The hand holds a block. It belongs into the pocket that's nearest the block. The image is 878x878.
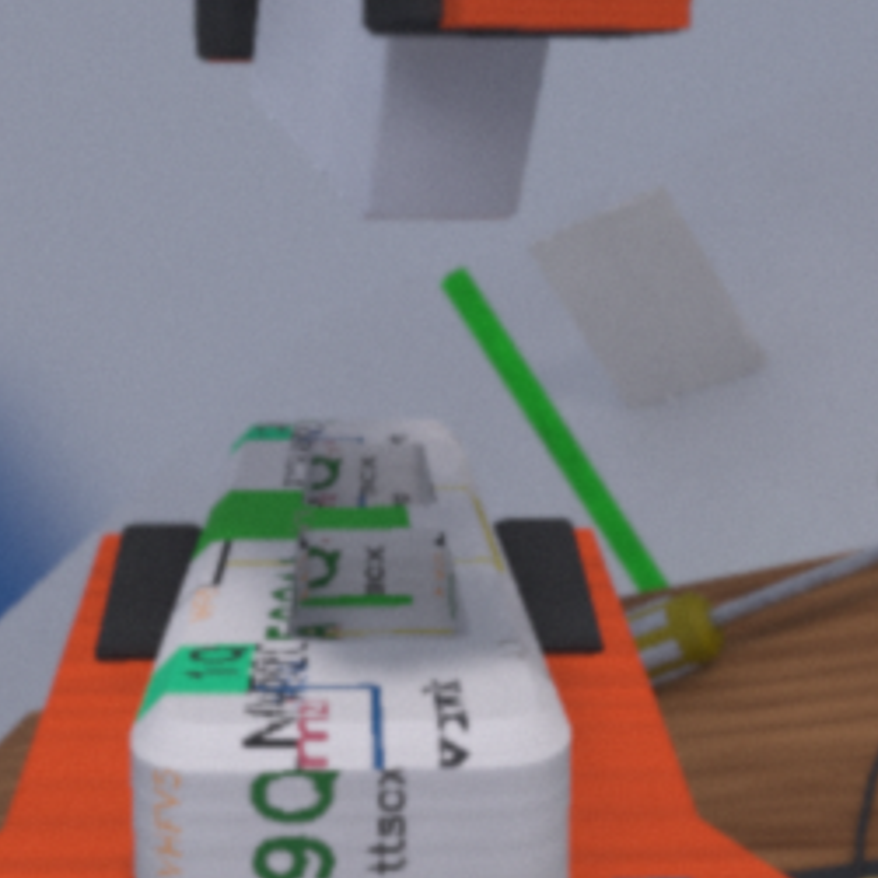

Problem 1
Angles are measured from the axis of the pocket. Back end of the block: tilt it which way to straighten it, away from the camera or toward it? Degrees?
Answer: Away from the camera, 16.5°
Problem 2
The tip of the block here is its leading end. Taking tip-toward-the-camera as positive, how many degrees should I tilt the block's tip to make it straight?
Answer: 16.5 degrees
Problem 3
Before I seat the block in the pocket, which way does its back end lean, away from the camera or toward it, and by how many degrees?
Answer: Toward the camera, by 16.5 degrees.
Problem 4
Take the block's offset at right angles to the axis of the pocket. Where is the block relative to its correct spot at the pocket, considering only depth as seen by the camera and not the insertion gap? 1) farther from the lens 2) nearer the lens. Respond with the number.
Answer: 2
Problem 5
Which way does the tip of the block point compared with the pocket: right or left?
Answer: Left
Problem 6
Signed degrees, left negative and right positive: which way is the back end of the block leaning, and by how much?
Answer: +8.3°
